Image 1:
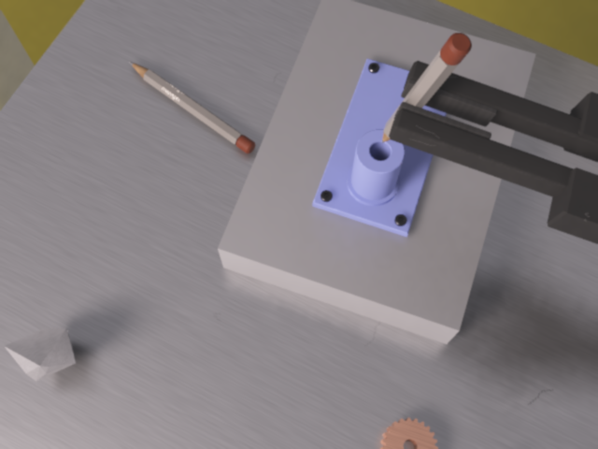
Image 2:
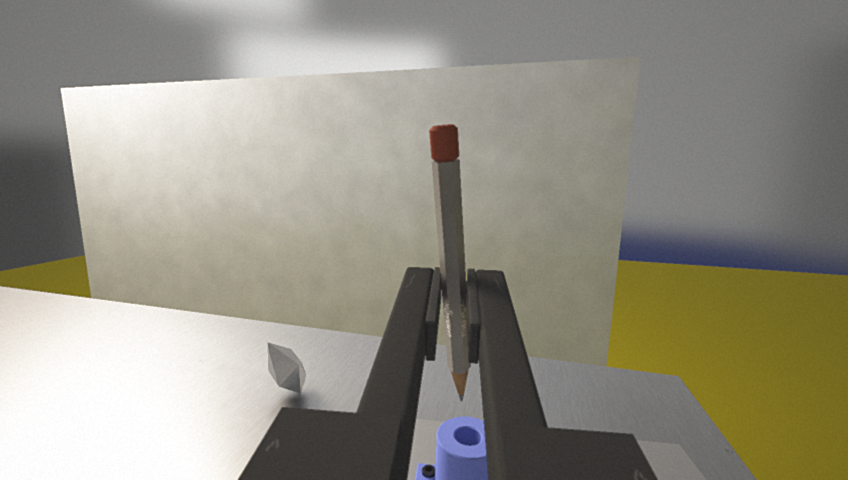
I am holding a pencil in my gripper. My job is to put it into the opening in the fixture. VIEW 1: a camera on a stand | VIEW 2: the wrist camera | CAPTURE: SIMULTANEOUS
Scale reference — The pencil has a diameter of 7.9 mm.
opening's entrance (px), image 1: [380, 150]
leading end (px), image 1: [382, 142]
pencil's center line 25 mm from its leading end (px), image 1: [398, 121]
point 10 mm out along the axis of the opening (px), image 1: [382, 140]
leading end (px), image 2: [461, 400]
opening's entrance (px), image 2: [467, 435]
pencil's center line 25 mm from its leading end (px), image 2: [457, 342]
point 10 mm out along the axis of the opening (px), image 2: [468, 410]
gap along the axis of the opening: 13.9 mm
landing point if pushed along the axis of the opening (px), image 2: [460, 435]
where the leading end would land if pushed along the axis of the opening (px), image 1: [379, 156]

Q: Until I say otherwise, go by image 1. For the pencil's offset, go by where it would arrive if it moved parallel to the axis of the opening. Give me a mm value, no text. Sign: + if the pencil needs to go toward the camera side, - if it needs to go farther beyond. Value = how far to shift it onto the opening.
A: -2.8

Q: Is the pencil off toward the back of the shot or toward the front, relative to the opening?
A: Toward the front

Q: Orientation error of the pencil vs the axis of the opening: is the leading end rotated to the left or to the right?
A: left

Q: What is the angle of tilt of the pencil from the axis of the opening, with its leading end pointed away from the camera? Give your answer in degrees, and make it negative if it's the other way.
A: 6

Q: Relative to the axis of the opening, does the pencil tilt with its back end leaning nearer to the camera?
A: yes
